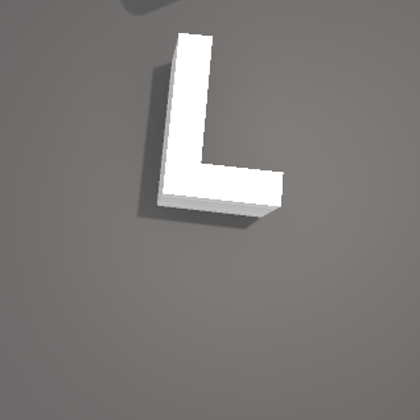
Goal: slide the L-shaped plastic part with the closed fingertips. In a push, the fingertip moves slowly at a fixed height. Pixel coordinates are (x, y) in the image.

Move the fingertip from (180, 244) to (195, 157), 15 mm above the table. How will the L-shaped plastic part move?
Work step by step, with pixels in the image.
In the image, it goes mostly up.
The center of mass is at (199, 145).
The push's line passes through the center of mass.
Pushing up, through the center of mass, slides it with almost no turn.
Answer: It slides along with almost no turn.
